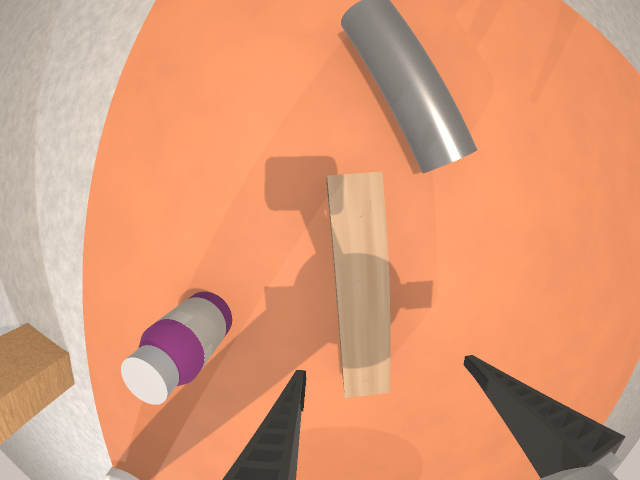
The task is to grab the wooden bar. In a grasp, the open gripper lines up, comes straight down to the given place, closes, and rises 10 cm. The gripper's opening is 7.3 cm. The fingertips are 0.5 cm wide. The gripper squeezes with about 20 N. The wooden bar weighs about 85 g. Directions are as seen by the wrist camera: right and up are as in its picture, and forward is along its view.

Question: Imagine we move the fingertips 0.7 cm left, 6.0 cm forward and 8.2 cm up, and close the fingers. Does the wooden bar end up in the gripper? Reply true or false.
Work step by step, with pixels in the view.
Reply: Open fingertips: (298, 200) and (414, 198)
Their height above the table: 1.5 cm
Way in: clear.
The fingers overlap it by 1.6 cm from their tips.
Width at the pads: 3.1 cm
Once gripped, the pads press on it head-on.
Weight: about 85 g
Center of mass: (360, 290), 5.9 cm horizontally from the middle of where it's gripped
The pads can hold that.
Answer: true

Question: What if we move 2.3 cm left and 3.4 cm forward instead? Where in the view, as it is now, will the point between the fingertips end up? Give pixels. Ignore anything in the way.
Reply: (334, 345)

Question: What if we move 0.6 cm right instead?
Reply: (402, 369)
